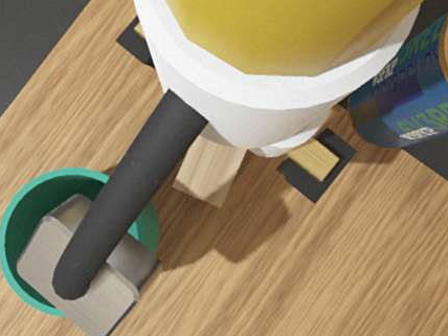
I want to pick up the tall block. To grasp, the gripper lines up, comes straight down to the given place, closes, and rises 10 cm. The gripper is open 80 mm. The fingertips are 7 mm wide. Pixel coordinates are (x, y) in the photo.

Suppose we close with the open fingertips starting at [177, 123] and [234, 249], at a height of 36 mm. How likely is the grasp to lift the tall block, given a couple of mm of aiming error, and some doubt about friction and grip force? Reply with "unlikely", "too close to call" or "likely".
too close to call
